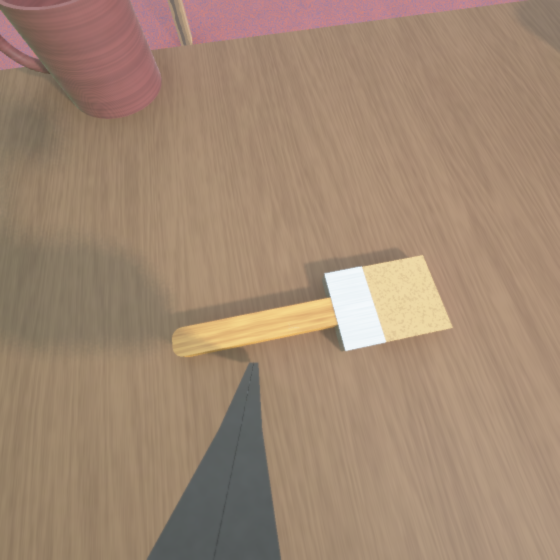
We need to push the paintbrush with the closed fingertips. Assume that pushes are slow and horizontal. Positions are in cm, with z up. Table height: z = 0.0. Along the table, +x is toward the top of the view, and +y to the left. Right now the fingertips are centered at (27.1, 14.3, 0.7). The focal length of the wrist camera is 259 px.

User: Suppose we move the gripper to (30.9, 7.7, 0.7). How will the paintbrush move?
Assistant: It slides along with almost no turn.

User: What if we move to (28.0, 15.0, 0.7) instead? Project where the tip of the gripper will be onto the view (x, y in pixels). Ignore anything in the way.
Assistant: (244, 352)
